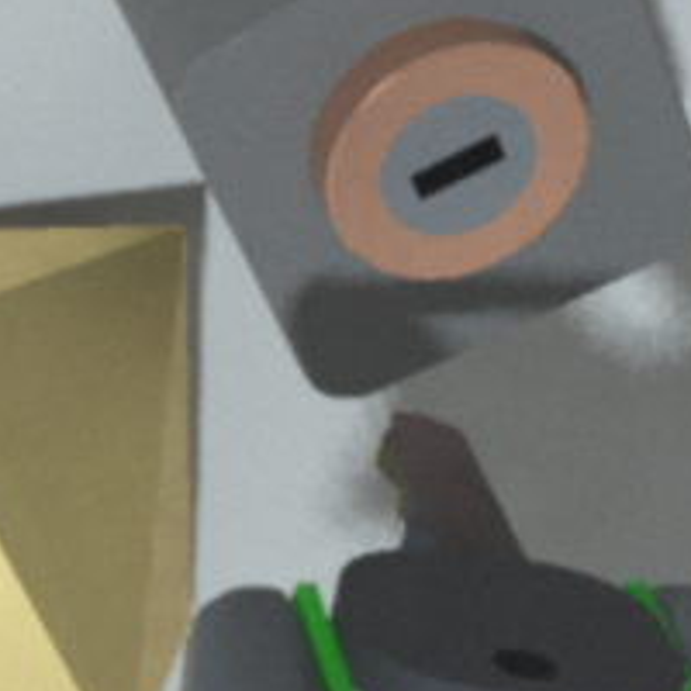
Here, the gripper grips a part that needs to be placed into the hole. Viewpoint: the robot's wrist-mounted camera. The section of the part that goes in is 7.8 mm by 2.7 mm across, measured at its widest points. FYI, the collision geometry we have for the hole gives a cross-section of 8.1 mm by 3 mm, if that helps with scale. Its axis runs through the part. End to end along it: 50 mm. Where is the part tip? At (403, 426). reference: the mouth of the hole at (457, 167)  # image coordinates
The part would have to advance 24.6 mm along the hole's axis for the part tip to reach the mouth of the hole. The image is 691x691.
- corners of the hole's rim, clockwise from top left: (408, 176), (496, 131), (507, 157), (419, 201)
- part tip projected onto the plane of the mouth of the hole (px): (331, 301)
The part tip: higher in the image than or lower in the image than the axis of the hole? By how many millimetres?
lower, 14.0 mm
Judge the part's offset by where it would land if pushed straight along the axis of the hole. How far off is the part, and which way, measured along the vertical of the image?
14.0 mm toward the bottom
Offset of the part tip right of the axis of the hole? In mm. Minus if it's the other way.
-8.3
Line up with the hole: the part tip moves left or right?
right
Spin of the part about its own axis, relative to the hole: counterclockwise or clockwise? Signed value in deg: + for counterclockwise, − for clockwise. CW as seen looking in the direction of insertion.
-33
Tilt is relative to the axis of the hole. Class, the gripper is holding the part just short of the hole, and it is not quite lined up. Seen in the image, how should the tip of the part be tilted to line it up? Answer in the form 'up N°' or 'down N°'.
up 7°
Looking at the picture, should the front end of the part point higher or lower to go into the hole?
higher
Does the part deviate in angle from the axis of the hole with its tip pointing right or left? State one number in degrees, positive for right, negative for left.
8
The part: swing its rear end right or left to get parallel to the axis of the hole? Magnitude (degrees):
right, 8°
